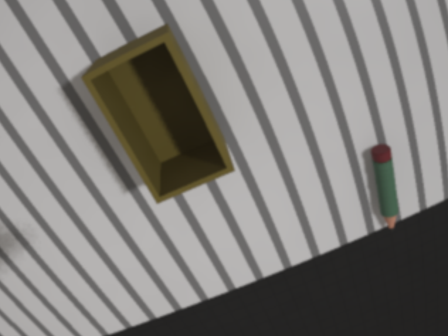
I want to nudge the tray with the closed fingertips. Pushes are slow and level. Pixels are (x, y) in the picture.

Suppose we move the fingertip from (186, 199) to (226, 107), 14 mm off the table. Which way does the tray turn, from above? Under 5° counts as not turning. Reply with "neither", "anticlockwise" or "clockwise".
anticlockwise

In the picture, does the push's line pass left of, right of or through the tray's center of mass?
Right of it

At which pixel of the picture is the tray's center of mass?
(162, 108)

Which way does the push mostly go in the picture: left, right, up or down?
up
